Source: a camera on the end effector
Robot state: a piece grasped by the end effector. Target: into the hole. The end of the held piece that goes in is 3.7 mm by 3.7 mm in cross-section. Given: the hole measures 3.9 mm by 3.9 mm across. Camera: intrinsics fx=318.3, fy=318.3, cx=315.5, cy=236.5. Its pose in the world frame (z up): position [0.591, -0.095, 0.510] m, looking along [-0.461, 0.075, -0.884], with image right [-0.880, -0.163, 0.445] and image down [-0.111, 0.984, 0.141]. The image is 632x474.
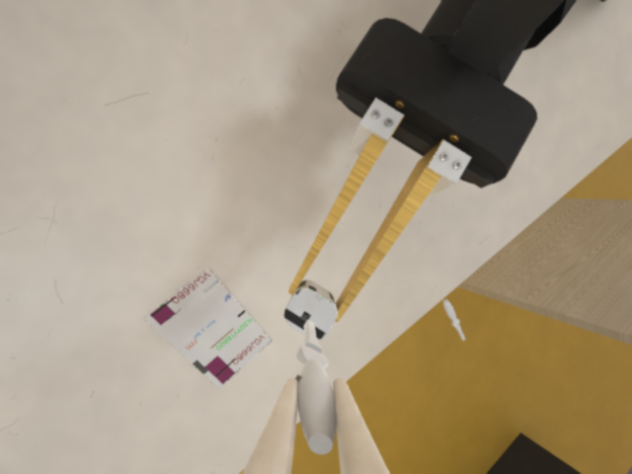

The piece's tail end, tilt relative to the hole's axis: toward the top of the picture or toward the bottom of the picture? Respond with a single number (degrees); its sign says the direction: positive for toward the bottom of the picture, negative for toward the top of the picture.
4.9

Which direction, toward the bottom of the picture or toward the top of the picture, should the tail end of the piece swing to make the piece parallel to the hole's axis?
Up

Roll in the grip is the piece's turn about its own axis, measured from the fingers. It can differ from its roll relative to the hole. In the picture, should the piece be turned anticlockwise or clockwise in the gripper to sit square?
anticlockwise

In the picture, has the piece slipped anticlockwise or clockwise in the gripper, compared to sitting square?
clockwise

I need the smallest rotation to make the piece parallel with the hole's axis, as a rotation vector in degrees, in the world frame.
[4, 4, -2]

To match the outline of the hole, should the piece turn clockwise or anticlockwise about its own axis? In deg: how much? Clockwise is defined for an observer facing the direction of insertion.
Hard to tell from this view: probably between 21.0° clockwise and 10.0° anticlockwise. A closer look or another angle would help.

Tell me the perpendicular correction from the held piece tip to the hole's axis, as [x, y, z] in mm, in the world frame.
[1.7, -0.8, -0.9]

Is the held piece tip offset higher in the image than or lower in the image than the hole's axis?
Lower

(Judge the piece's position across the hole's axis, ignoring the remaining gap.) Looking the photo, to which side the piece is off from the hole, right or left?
Right

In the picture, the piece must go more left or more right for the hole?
More left

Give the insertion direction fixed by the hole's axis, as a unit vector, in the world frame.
[-0.46, 0.07, -0.88]

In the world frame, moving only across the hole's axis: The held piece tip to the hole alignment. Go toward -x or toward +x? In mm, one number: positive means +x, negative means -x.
1.7
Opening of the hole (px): (305, 316)
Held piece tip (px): (309, 324)
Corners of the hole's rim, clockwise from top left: (304, 310), (311, 315), (307, 322), (300, 317)
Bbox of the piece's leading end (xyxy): [303, 319, 314, 330]
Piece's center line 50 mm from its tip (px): (315, 387)
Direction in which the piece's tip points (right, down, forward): [-0.06, -0.09, 0.99]
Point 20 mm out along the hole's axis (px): (304, 328)

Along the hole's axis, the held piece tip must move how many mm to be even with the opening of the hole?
Hard to tell when looking along the axis: about 4 to 21 mm. A side view would help.
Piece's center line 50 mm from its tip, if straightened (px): (305, 372)
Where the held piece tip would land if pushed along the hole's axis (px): (309, 318)
